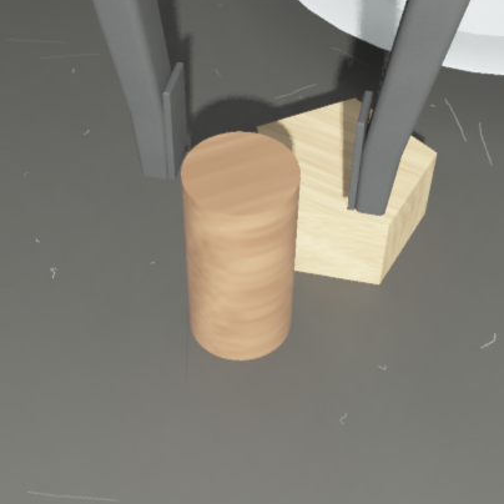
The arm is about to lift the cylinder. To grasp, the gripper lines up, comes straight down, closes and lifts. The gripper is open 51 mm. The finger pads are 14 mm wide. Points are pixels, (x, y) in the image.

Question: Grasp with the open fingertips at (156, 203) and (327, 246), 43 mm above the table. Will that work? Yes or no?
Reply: Yes
